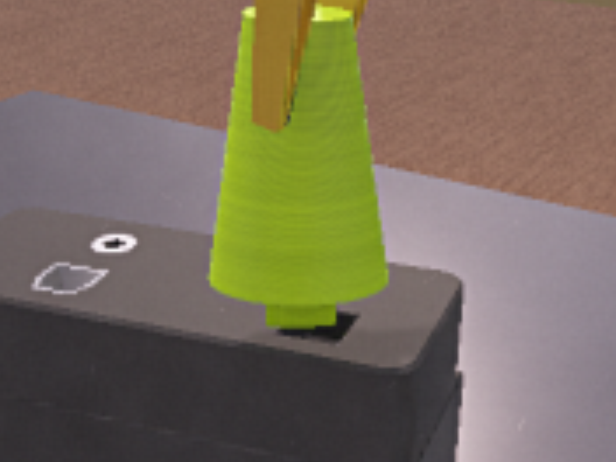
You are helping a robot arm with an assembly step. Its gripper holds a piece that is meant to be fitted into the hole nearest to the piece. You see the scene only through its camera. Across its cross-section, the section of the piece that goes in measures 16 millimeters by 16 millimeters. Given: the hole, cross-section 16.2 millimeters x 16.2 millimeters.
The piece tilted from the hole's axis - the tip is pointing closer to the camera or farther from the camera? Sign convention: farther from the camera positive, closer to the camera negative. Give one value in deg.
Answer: 0.3
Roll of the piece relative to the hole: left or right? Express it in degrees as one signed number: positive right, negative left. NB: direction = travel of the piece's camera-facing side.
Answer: 24.1
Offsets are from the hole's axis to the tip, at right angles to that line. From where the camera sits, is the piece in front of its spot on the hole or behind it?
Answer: in front
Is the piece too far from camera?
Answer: No
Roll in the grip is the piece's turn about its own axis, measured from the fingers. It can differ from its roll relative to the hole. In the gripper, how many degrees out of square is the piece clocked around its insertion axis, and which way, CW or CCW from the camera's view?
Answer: 23.8° CCW
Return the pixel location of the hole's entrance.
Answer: (318, 323)
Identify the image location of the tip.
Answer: (299, 310)
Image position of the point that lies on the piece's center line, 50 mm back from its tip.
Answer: (298, 90)
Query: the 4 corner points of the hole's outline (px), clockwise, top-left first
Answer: (301, 304), (358, 314), (337, 344), (276, 333)
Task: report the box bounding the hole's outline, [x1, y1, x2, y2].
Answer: [276, 304, 358, 344]
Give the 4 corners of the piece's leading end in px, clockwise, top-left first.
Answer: (267, 296), (329, 295), (333, 326), (267, 326)
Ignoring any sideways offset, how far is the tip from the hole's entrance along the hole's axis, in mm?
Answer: 10 mm
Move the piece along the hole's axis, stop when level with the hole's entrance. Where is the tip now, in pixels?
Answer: (301, 346)
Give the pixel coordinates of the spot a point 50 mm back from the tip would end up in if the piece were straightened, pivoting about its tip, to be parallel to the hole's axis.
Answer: (290, 90)
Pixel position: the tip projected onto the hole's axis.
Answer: (317, 288)
